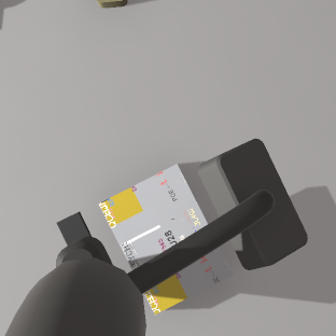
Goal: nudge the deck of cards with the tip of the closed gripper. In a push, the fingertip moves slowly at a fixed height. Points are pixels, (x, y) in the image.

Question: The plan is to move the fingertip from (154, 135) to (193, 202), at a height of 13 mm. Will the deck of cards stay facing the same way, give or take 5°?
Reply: No.
